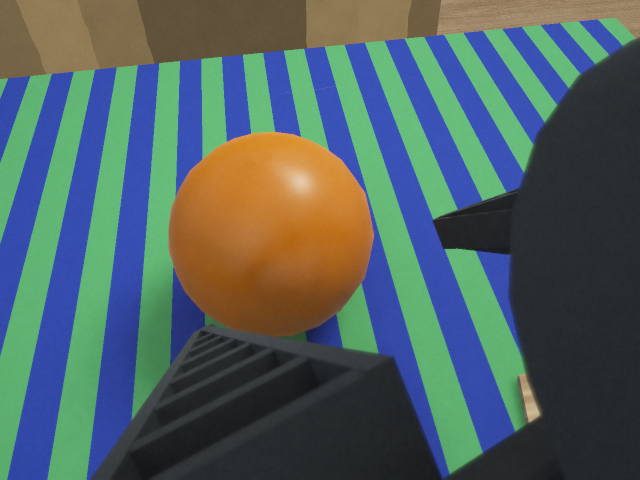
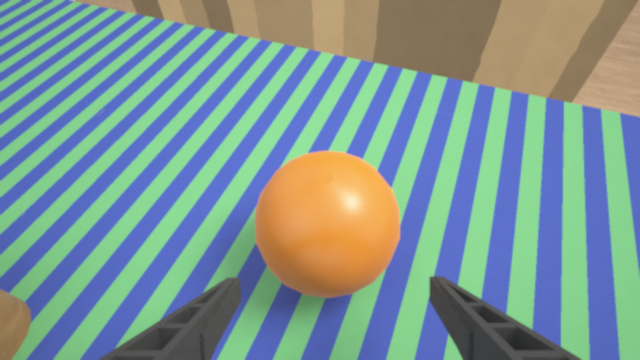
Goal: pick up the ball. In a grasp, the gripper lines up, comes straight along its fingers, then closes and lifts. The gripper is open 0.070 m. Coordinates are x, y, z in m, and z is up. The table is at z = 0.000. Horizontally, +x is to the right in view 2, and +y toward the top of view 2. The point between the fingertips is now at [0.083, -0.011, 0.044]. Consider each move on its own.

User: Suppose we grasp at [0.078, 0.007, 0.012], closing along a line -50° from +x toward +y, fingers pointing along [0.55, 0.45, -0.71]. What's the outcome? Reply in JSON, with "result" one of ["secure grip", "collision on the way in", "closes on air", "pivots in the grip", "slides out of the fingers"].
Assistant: {"result": "collision on the way in"}

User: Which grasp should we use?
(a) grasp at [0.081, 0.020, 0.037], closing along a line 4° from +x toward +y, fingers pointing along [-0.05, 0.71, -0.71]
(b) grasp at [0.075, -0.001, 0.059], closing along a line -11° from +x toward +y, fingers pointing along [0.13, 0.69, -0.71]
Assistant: (a)

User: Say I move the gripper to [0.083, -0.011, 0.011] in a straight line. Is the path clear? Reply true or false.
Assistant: true

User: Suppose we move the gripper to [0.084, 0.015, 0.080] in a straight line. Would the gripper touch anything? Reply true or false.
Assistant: false
